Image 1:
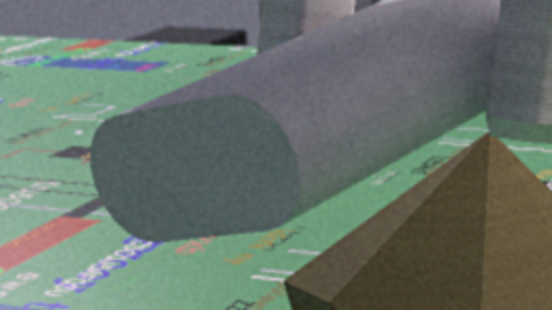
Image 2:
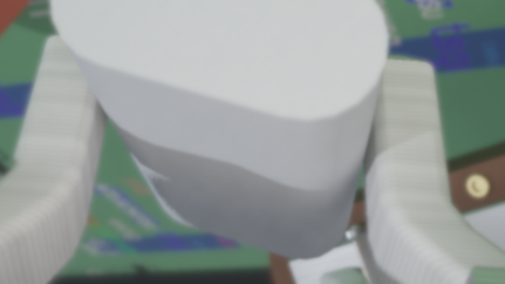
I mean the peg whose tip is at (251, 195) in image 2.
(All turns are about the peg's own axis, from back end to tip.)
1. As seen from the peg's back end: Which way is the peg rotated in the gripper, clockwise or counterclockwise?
clockwise
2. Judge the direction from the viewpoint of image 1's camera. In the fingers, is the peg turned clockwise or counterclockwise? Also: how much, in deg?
counterclockwise, 14 degrees
